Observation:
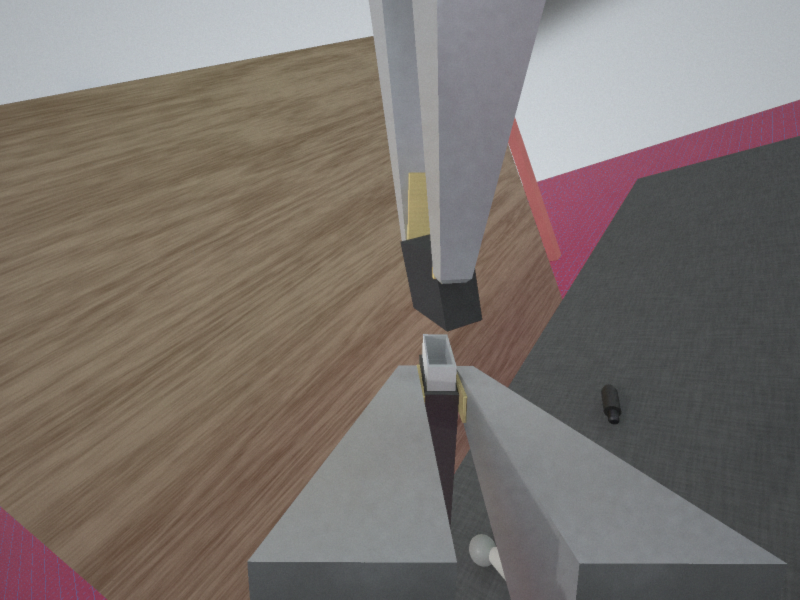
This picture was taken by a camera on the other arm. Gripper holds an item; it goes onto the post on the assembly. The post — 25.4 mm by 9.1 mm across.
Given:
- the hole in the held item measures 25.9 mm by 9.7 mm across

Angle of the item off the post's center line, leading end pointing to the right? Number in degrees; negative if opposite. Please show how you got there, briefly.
Leading end at (444, 314)
10 mm back along its center line: (440, 286)
If it were straight, that would be at (446, 285)
The difference has a component of 6.2 px to the left
At about 3.05 px/mm, that's 6.2 / 3.05 = 2.0 mm
Its back end leans asin(2.0 / 10) = 12° that way, so its leading end points to the right
So: +12
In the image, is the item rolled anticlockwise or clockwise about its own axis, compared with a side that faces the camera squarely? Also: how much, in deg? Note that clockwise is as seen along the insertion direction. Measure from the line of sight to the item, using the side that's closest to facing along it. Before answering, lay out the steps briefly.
Across its leading end, its midline runs from (428, 319) to (461, 308)
Square to the camera, that would run from (427, 317) to (463, 310)
So it's rolled about 22° anticlockwise
So: anticlockwise, 22°
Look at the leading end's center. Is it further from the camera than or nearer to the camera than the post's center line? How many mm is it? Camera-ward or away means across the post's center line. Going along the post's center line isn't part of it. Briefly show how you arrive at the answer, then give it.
Leading end at (444, 314), post at (438, 349)
Gap along the axis ≈ 12.7 mm
Pushed straight on, it lands at (443, 348)
Its miss has a component of 1.3 px further from the camera
Scale that way ≈ 1.26 px/mm
Offset = 1.3 / 1.26 = 1.0 mm
So: further, 1.0 mm
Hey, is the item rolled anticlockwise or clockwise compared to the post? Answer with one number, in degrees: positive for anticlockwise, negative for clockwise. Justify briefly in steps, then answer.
Across its leading end, its midline runs from (428, 319) to (461, 308)
Matched to the post, that would run from (427, 317) to (462, 310)
So it's rolled about 19° anticlockwise
So: +19
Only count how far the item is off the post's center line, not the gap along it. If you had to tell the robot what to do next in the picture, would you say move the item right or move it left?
I'd say move it left.
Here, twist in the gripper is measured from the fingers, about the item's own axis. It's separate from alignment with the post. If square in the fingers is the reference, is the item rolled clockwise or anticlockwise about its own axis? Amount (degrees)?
anticlockwise, 7°
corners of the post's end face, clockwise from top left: (423, 334), (447, 334), (456, 367), (427, 366)
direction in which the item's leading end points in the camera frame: [0.20, 0.93, 0.30]
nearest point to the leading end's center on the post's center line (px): (439, 314)
